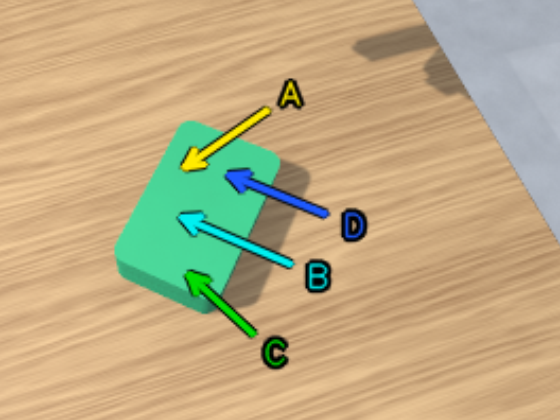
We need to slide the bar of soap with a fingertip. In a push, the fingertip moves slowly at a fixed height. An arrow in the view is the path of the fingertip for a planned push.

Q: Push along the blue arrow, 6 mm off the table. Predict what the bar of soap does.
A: It slides, and turns counterclockwise by about 25° (seen from above).
